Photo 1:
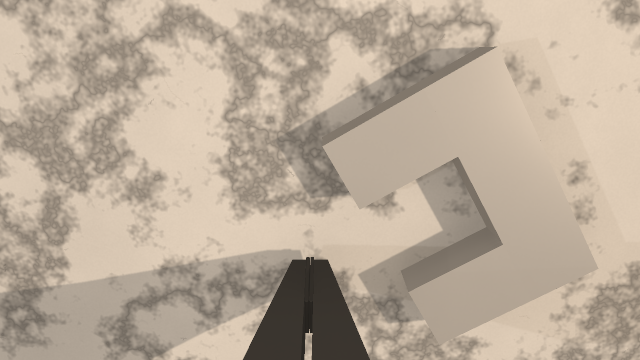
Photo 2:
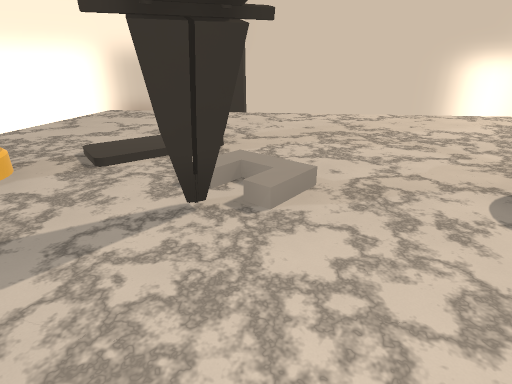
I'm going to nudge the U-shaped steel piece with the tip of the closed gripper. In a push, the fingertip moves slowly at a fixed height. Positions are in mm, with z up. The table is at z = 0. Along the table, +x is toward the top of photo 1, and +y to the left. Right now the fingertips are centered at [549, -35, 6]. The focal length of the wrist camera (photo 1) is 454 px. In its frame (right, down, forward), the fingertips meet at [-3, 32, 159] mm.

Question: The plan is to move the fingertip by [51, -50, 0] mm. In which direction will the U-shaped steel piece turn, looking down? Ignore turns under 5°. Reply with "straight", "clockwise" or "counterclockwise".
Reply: clockwise
